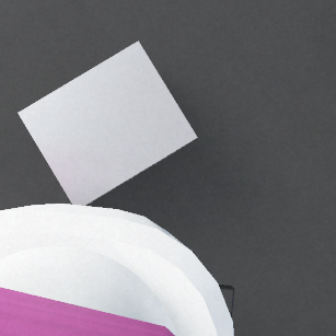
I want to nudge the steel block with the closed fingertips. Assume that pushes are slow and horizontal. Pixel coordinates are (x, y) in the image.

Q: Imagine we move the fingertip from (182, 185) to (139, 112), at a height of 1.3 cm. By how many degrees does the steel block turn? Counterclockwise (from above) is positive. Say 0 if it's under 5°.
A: 37
